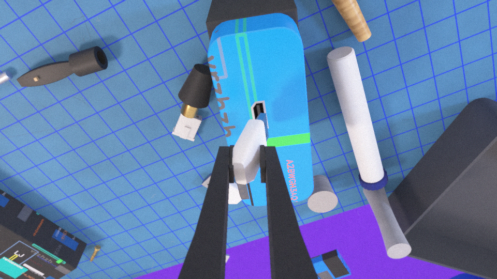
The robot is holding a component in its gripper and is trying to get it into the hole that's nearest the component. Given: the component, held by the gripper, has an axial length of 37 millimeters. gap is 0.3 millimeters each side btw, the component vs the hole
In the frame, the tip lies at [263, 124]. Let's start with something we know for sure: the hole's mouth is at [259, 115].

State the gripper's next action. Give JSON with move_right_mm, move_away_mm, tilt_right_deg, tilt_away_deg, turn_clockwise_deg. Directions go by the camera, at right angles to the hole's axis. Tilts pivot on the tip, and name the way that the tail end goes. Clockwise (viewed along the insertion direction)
{"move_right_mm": -1.5, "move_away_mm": -1.0, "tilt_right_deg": 18, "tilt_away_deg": -2, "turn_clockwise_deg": -2}

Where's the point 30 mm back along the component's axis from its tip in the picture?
[244, 163]

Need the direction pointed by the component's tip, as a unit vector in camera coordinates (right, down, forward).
[0.30, -0.59, 0.75]

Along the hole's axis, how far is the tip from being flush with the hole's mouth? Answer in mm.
7.0 mm

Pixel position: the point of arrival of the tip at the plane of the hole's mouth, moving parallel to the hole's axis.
[262, 117]

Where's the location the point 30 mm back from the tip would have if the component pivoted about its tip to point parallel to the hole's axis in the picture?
[265, 162]
